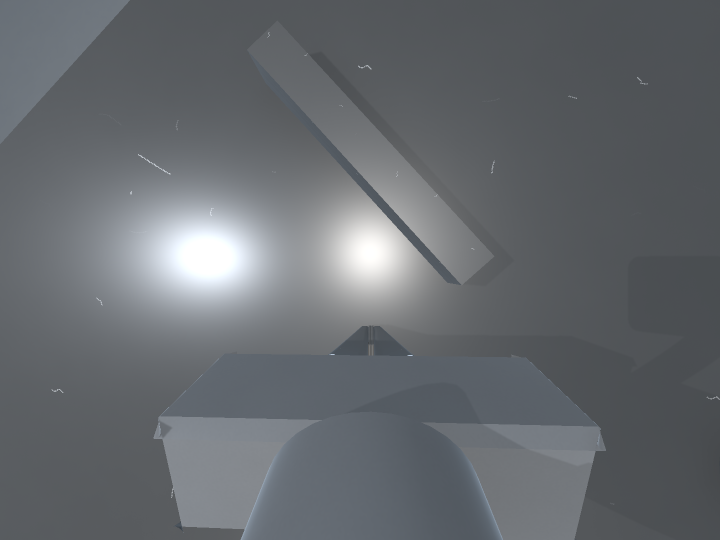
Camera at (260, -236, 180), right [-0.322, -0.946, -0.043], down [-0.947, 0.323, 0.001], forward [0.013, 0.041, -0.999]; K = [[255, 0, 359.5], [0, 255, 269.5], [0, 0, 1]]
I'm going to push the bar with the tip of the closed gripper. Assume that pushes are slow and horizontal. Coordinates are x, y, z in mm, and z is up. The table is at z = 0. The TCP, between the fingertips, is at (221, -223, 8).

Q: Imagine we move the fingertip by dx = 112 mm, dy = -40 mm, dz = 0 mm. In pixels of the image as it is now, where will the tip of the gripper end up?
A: (373, 154)

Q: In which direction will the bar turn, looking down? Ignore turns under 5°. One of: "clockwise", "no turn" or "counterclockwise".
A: counterclockwise

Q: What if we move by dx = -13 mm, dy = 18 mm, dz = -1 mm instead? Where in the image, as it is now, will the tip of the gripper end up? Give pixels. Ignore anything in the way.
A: (352, 357)

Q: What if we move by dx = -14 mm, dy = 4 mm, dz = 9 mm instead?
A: (371, 357)
